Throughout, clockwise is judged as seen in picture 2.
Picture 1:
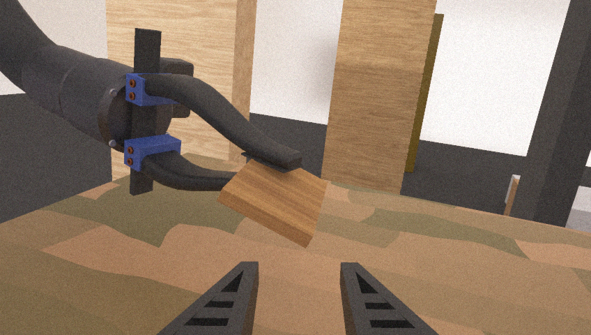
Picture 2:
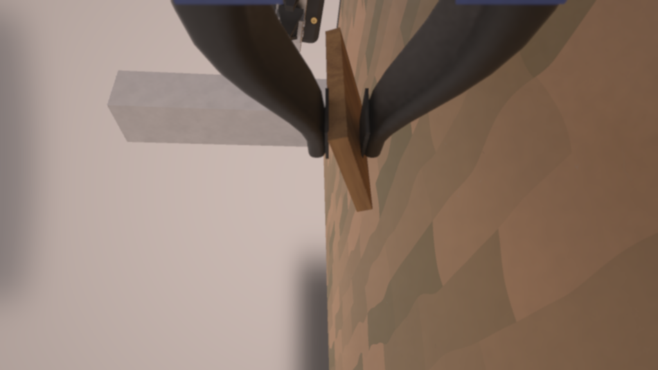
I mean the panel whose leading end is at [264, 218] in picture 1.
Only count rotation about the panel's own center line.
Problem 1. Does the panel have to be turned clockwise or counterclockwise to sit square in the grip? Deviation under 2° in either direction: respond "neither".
clockwise

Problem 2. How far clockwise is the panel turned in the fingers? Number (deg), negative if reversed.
-16
